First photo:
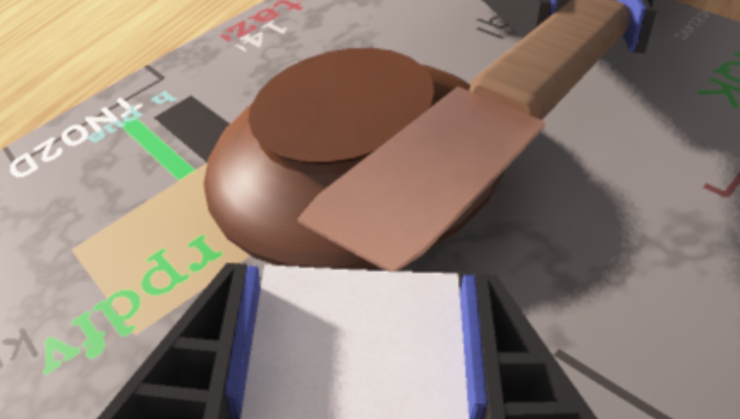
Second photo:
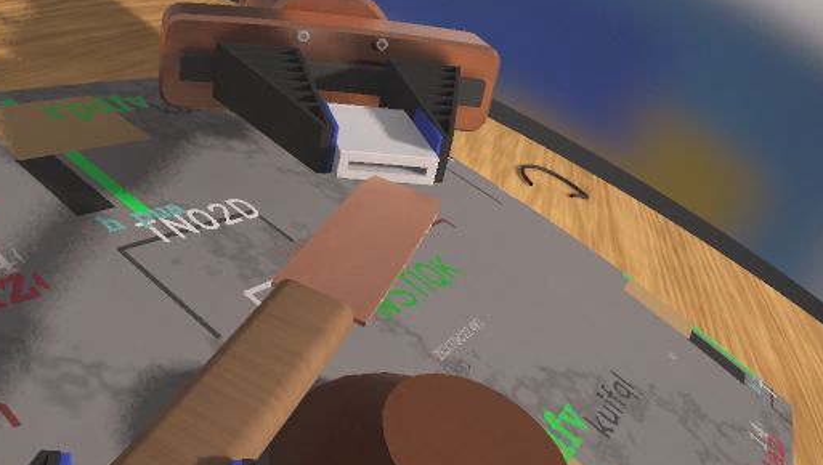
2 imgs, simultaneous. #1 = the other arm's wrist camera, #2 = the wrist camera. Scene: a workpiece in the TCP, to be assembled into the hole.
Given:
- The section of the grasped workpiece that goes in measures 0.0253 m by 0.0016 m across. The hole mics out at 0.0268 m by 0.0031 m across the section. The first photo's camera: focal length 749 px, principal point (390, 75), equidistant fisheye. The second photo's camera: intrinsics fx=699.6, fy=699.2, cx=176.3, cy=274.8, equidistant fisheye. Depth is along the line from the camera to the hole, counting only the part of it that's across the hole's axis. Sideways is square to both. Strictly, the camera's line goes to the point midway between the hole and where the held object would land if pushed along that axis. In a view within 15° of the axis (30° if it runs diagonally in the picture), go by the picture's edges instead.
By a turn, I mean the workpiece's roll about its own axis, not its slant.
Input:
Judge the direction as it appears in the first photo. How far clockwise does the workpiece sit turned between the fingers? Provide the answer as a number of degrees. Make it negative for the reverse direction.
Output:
2
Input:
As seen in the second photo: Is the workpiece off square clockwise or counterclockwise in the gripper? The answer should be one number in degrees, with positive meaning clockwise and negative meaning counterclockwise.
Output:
-2
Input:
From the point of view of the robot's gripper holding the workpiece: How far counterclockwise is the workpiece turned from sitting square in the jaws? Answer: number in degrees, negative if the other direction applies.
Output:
2
